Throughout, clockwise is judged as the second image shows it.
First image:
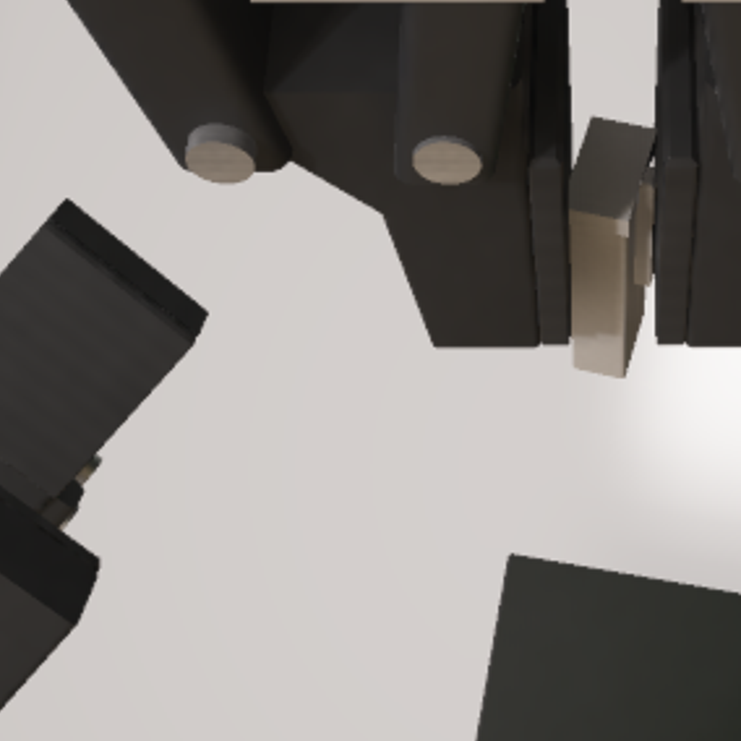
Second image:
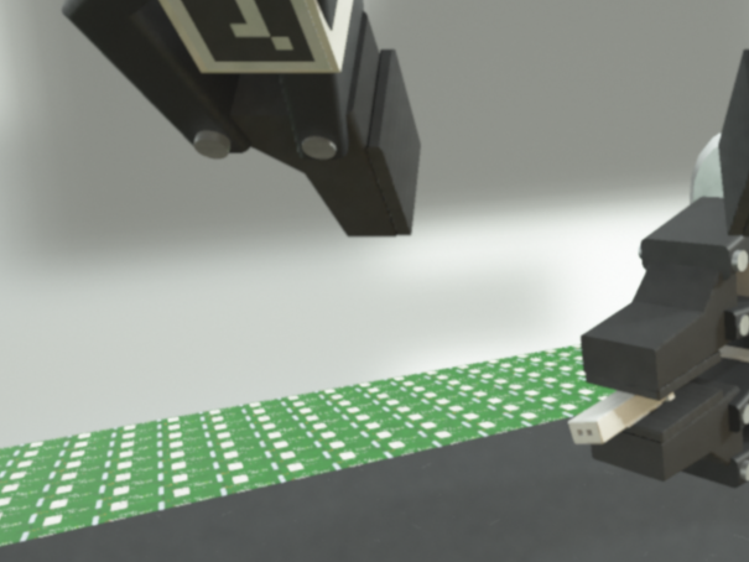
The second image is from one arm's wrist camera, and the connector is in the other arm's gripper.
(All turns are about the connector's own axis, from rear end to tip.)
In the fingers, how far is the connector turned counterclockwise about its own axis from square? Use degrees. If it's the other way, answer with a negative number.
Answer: 14
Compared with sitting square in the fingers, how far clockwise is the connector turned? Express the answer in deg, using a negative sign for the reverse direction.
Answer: -14
